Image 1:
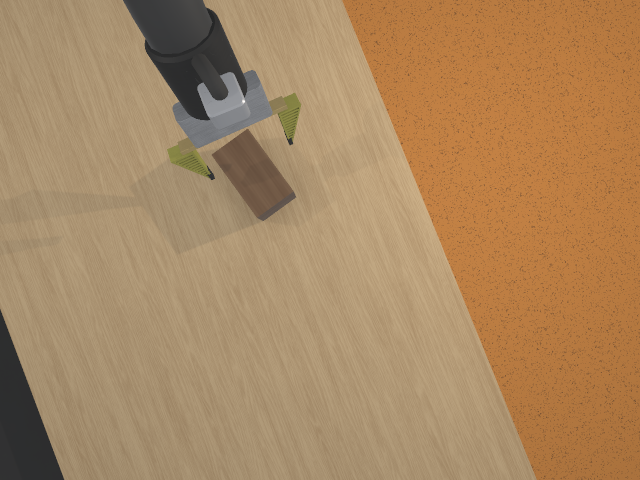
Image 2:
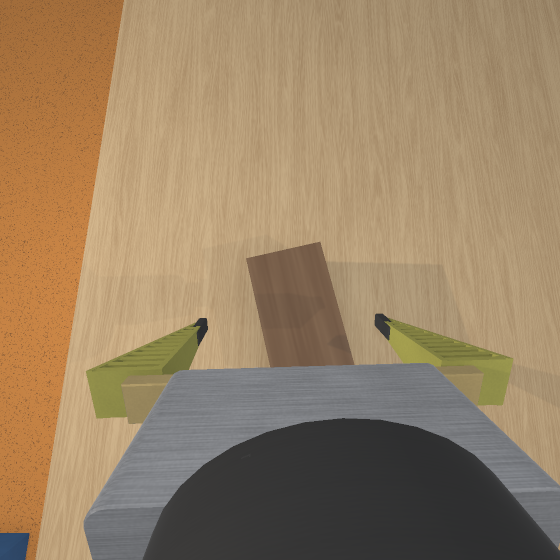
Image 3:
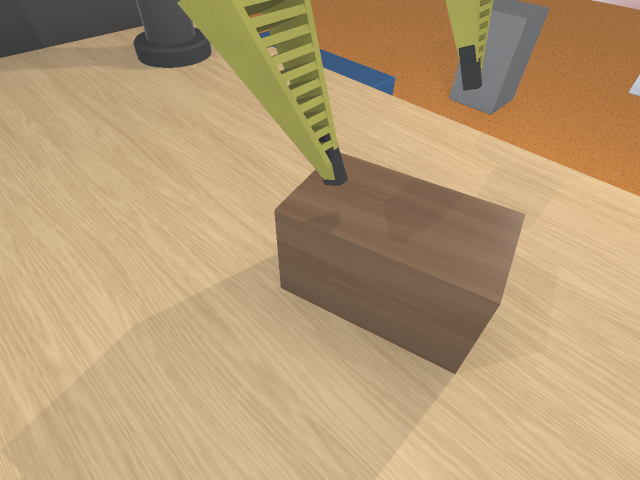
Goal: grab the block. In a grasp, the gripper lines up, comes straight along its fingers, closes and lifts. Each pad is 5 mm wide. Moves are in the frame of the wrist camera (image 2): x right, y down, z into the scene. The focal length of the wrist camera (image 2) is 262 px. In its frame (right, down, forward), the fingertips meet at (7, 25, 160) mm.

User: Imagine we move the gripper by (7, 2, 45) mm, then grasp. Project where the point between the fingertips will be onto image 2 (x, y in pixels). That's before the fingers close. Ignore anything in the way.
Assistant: (297, 314)

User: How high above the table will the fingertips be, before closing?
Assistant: 57 mm

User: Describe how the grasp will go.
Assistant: It's held firmly, and lifts cleanly.
